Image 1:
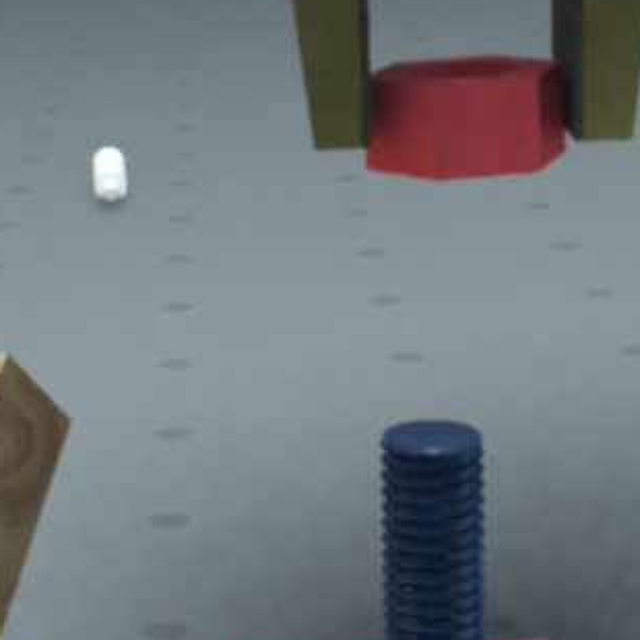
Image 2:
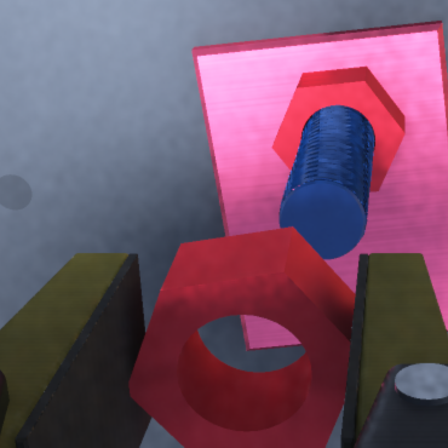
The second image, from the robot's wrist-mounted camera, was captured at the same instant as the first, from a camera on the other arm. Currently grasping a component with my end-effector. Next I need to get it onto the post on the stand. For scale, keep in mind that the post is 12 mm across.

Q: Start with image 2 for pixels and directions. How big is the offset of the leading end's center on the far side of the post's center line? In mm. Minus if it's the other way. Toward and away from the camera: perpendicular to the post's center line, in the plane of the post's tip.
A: -1.8
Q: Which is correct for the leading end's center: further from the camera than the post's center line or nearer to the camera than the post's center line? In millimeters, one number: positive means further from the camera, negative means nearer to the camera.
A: -1.8
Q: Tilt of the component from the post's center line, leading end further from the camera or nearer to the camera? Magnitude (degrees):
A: 0 degrees
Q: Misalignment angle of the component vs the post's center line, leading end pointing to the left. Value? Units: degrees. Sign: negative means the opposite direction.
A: +2
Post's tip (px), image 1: (431,434)
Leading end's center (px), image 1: (466,161)
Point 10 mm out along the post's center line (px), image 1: (430,349)
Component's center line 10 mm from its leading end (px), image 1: (462,71)
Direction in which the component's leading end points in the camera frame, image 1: [0.08, 0.98, 0.20]
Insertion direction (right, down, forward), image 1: [0.05, 0.98, 0.21]
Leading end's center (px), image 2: (257,319)
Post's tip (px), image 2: (322,221)
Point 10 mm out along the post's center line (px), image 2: (315,253)
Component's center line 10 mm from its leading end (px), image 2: (244,373)
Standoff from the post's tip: 32.0 mm
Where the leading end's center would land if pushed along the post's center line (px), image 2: (291,201)
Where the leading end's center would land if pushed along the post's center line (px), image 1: (469,441)
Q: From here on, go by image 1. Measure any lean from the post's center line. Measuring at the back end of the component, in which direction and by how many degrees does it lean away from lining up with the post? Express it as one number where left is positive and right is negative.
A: +2°
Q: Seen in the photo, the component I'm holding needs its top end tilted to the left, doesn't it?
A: No
